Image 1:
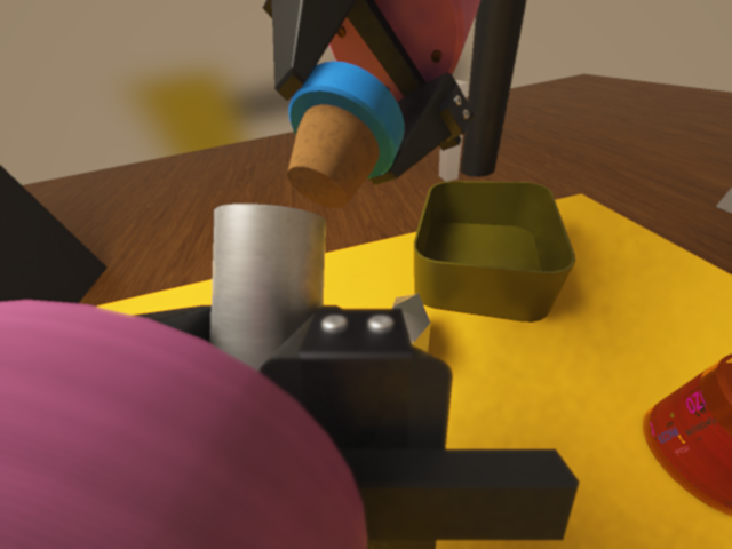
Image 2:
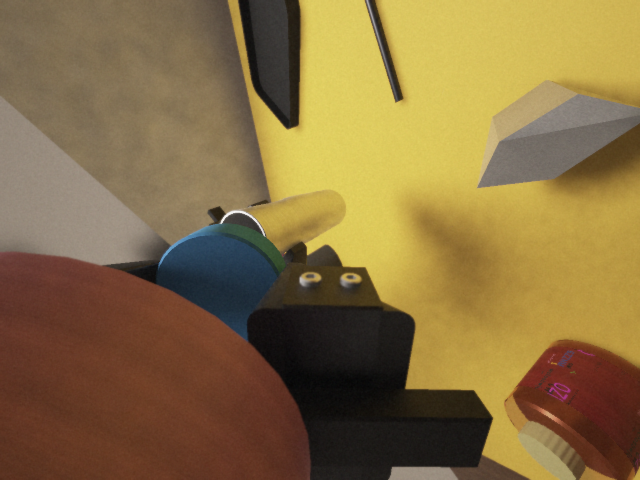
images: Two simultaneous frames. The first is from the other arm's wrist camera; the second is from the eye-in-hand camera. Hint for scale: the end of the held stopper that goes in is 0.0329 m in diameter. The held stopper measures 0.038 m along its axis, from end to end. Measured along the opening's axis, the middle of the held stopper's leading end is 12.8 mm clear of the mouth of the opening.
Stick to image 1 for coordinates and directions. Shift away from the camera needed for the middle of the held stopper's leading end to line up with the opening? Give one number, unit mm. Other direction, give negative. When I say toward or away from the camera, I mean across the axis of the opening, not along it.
-5.5
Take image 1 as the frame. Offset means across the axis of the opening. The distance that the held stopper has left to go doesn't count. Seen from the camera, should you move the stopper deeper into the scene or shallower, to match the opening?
Shallower
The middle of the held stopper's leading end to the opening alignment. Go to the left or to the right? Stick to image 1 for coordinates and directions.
left
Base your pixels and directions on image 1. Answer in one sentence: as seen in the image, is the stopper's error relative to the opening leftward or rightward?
Its error is rightward.
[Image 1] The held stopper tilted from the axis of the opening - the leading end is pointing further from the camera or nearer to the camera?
nearer
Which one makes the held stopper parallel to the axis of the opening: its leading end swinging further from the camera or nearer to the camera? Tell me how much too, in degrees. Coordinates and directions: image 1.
further, 11 degrees
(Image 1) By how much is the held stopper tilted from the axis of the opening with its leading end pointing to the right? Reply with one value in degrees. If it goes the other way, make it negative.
-22
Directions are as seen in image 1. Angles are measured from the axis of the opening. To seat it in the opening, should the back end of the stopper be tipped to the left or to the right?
left
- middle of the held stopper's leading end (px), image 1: x=317, y=189
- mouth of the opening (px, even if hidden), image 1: x=274, y=216
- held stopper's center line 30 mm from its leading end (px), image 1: x=346, y=130
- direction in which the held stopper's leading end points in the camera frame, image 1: [-0.34, 0.90, -0.27]
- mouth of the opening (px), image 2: x=241, y=241
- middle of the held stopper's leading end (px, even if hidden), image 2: x=249, y=255
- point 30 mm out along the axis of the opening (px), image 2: x=196, y=258
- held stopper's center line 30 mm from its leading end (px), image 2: x=227, y=284
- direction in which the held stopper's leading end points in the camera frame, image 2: [-0.01, -0.28, 0.96]
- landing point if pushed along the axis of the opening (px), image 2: x=264, y=248
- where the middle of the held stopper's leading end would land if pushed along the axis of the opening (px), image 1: x=316, y=222
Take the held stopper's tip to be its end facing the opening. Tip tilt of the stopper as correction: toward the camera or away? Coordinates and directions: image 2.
As correction, the tip should be tilted 22° toward the camera.
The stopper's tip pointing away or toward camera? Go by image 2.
away
